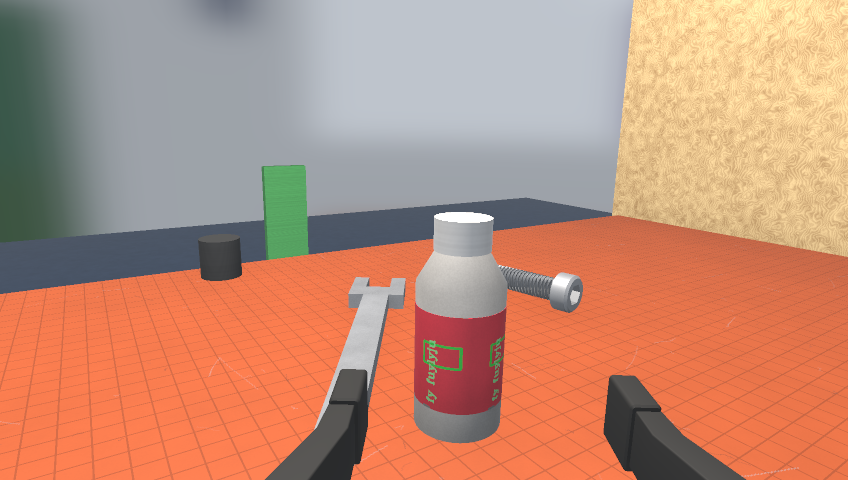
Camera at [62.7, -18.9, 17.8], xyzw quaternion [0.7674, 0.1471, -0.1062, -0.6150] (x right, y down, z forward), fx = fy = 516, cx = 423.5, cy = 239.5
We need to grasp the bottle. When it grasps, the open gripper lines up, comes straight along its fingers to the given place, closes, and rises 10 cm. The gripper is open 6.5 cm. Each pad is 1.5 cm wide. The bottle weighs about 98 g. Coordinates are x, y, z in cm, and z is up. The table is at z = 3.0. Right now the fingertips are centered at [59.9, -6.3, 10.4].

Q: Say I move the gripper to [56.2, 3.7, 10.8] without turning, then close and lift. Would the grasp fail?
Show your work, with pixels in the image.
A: Open fingertips: [393, 274] and [530, 277]
Their height above the table: 7.8 cm
Way in: clear.
The fingers overlap it by 1.7 cm from their tips.
Width at the pads: 4.2 cm
Once gripped, the pads press on it about 15° from head-on.
Weight: about 98 g
Center of mass: [459, 334]
The pads can hold that.
Answer: No

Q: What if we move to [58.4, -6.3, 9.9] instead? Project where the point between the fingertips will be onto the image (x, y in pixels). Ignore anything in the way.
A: [434, 407]

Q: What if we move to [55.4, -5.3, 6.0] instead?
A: [358, 477]
